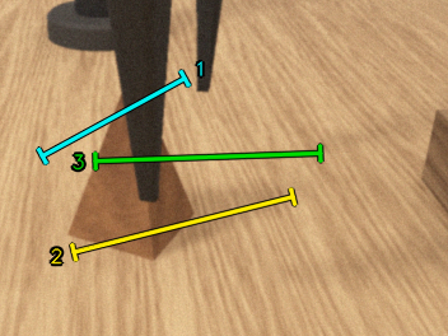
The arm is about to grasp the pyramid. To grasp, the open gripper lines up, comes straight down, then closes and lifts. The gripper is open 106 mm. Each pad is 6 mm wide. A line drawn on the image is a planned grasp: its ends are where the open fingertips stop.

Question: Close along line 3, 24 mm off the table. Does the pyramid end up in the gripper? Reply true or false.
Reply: false
